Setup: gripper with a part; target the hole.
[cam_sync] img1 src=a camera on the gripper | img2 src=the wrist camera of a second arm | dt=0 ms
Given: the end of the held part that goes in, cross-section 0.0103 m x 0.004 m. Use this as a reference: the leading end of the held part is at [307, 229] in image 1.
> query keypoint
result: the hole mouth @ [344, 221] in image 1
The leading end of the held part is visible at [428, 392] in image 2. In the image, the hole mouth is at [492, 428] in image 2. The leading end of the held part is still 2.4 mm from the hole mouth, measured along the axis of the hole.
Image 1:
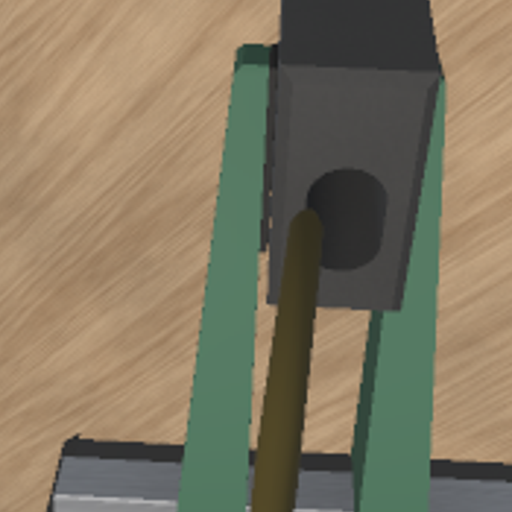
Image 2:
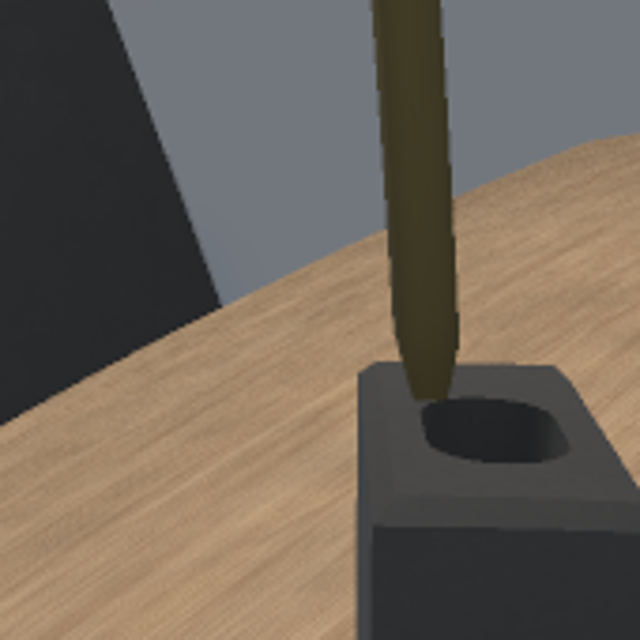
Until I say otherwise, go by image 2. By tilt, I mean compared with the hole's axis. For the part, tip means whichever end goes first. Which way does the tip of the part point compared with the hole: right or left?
Right

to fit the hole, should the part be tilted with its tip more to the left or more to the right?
left

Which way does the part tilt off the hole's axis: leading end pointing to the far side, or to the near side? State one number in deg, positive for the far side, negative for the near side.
-2

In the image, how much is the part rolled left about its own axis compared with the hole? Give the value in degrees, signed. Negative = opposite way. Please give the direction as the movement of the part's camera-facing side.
-1

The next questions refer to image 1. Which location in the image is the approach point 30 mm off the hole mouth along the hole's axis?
[351, 405]

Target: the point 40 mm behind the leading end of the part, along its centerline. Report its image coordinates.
[275, 482]

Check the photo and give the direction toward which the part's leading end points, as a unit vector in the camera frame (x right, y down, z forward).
[0.13, -0.61, 0.78]

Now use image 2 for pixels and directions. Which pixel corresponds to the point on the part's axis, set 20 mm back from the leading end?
[412, 107]

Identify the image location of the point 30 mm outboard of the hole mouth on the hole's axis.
[510, 0]

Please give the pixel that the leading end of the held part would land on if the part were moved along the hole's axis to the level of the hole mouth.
[427, 424]

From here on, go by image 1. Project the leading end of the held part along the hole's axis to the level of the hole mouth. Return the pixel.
[307, 217]
